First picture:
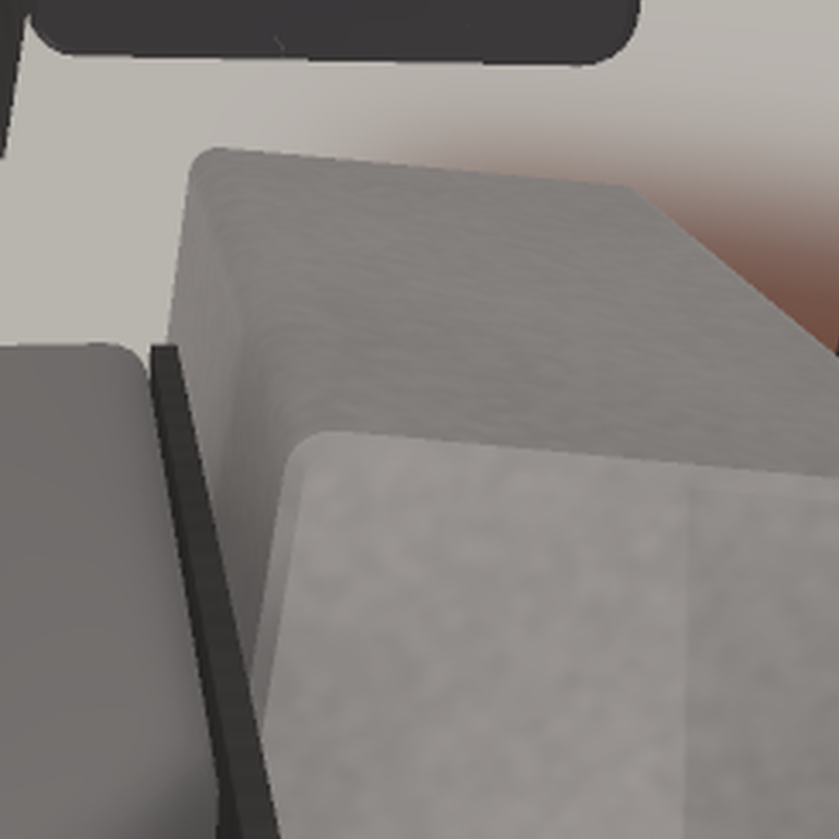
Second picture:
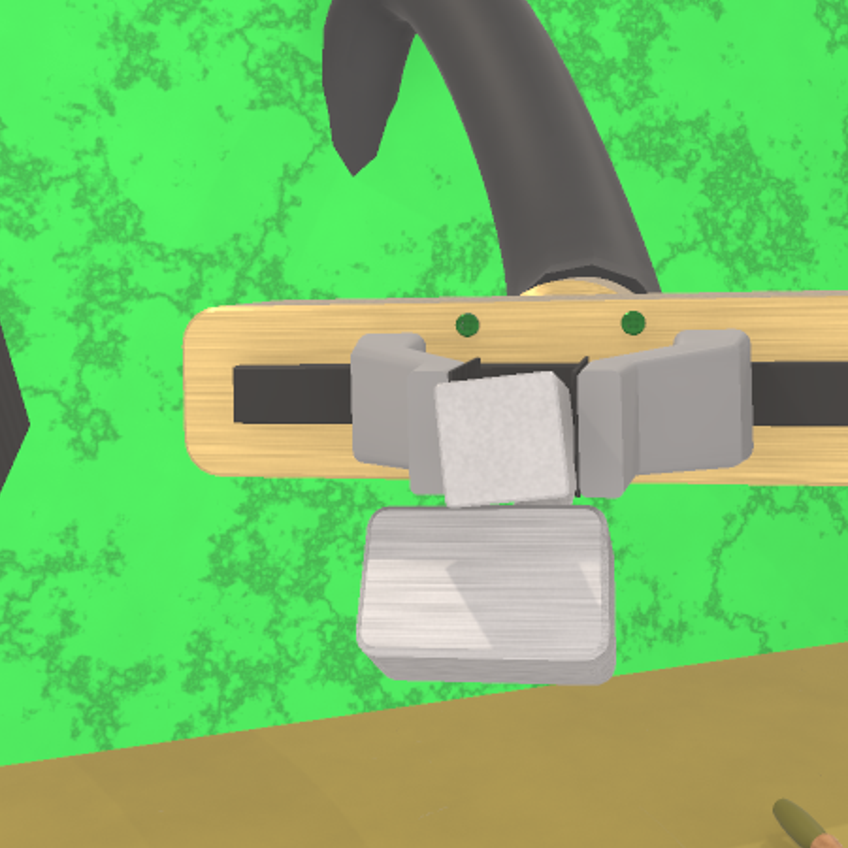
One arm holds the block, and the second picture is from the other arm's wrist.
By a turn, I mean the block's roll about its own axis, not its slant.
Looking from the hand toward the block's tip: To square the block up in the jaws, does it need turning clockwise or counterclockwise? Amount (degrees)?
counterclockwise, 6°
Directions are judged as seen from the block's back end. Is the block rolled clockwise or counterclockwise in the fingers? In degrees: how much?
clockwise, 6°
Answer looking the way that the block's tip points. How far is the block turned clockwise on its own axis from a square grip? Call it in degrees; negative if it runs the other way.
6
